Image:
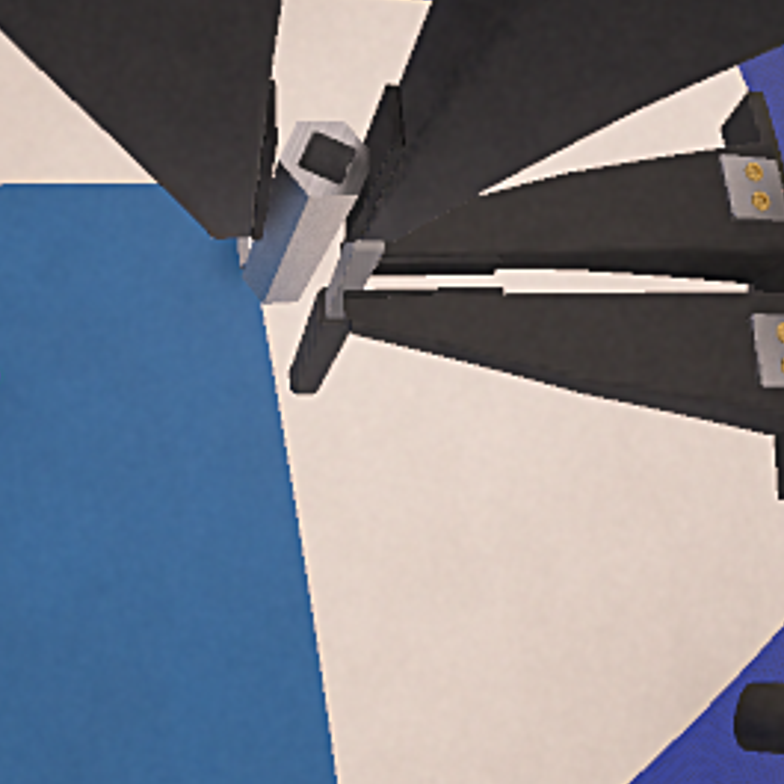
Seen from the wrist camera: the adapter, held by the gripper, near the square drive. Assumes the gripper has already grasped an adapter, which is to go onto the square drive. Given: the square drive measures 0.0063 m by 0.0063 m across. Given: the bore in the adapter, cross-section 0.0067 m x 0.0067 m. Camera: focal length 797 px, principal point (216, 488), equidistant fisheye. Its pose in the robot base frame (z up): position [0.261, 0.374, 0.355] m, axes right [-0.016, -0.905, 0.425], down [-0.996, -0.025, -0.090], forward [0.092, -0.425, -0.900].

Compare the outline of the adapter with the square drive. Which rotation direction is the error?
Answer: Clockwise
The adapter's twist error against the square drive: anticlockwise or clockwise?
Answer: The twist error is clockwise.
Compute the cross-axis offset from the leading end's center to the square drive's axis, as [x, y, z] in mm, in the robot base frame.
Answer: [9.6, -17.5, 8.3]
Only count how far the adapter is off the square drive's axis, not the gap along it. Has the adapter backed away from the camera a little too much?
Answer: No
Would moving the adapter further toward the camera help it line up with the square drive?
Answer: No
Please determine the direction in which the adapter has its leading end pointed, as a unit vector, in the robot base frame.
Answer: [0.01, -0.36, -0.93]
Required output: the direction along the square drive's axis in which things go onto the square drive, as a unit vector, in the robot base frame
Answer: [0.00, -0.43, -0.90]
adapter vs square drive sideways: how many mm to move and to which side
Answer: 15.0 mm, right
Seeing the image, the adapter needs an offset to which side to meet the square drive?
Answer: The right
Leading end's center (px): (276, 275)
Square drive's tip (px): (368, 235)
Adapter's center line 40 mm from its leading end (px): (314, 186)
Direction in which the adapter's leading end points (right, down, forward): [-0.07, 0.08, 0.99]
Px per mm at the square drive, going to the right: 4.9
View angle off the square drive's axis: 26°
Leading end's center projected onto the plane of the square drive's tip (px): (275, 278)
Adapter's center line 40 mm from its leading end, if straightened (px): (293, 181)
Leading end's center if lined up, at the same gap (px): (370, 231)
